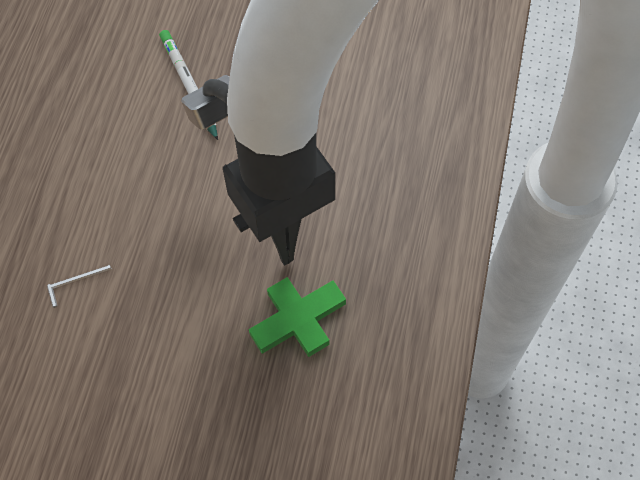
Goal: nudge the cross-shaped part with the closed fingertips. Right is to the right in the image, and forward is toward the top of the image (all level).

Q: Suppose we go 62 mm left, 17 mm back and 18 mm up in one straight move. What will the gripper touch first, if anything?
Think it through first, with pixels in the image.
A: Path of the gripper's tip: (287, 261) to (219, 270)
Height above the table: 7 mm to 25 mm
Nothing is in the way.
Answer: Nothing
